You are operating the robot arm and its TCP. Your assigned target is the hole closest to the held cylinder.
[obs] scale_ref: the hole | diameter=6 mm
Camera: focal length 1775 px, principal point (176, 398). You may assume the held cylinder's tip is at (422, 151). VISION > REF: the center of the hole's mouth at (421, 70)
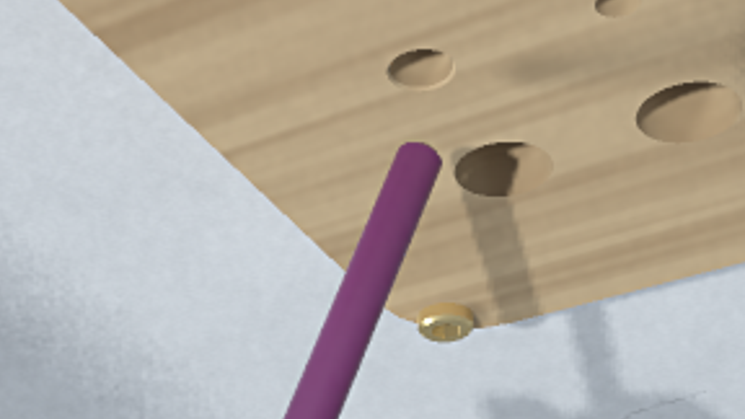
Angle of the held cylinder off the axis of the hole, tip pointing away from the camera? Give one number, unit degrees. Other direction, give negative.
5

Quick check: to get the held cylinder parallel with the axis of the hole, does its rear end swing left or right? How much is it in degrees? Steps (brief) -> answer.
Tip at (422, 151)
20 mm back along its center line: (352, 318)
If it were straight, that would be at (430, 336)
The difference has a component of 76.7 px left
At about 11.2 px/mm, that's 76.7 / 11.2 = 6.8 mm
Its rear end leans asin(6.8 / 20) = 20° that way, so its tip points right
Answer: 20 deg right

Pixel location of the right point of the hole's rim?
(452, 68)

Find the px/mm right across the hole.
10.5

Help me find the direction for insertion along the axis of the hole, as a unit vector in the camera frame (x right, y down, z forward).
[0.03, -0.89, 0.45]

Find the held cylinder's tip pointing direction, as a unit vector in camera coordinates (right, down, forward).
[0.38, -0.81, 0.45]

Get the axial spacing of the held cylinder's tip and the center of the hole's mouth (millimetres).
8.6

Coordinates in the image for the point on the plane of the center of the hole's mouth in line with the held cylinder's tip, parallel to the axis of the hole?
(419, 78)
